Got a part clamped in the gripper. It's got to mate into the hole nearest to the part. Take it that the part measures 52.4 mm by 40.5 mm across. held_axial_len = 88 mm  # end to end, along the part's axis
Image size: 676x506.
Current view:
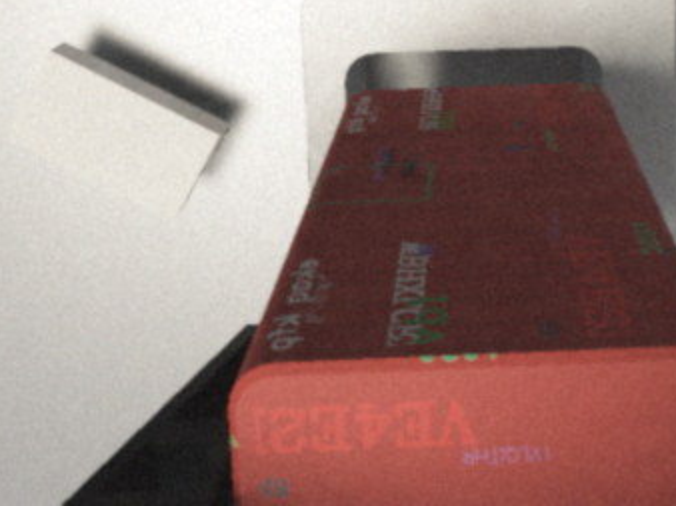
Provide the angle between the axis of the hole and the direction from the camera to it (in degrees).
22°
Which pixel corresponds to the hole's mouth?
(476, 147)
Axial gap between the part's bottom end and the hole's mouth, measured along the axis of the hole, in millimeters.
16.2 mm
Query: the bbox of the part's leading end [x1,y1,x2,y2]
[347, 84, 607, 279]
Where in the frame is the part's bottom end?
(479, 183)
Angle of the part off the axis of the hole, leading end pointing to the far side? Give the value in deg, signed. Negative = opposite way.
0
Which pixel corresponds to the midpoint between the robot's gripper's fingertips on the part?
(483, 332)
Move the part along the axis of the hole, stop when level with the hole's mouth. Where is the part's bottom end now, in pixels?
(478, 151)
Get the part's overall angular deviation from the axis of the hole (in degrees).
0°
